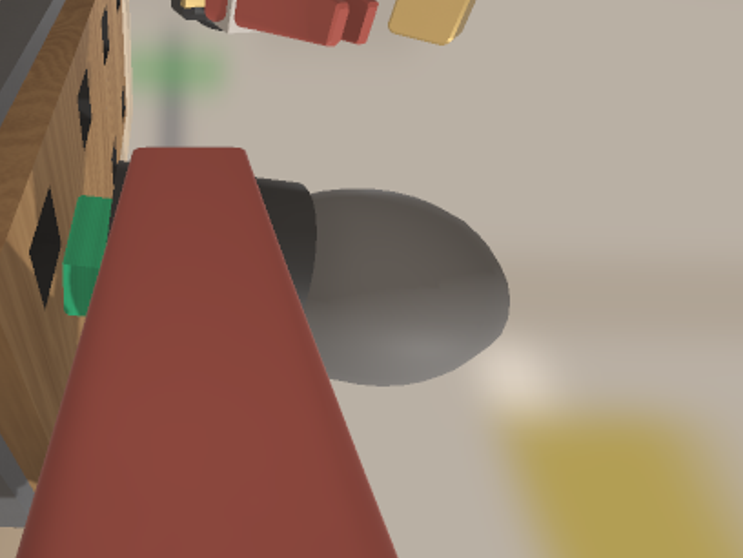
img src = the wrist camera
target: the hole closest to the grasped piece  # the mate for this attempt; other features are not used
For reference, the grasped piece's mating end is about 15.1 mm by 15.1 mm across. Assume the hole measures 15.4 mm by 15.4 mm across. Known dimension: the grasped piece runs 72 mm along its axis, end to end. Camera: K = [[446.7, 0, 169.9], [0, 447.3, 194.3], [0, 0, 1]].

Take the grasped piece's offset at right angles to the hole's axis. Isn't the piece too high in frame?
No
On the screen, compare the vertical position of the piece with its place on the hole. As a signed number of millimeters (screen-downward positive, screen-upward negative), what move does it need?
-1.1 mm
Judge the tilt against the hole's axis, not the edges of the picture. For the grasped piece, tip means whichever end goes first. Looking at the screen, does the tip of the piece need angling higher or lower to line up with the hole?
Lower
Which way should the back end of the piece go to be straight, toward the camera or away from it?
Toward the camera, by 5°.
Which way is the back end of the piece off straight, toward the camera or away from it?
Away from the camera, by 5°.
